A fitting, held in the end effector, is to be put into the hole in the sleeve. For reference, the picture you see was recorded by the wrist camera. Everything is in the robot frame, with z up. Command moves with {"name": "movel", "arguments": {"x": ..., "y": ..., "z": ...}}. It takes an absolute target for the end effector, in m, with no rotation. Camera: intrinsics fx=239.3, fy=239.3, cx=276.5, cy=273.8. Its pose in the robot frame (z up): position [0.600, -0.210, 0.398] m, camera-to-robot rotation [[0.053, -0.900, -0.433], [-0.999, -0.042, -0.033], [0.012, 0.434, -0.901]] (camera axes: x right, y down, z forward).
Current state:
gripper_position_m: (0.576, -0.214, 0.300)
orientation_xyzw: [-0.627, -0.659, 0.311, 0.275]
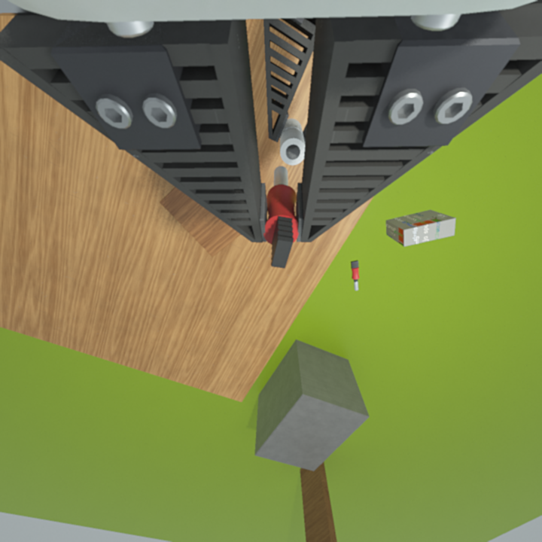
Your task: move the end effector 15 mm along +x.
{"name": "movel", "arguments": {"x": 0.591, "y": -0.214, "z": 0.300}}
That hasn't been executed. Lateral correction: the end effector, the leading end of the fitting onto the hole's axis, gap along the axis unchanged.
{"name": "movel", "arguments": {"x": 0.580, "y": -0.220, "z": 0.302}}
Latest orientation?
[-0.627, -0.659, 0.311, 0.275]
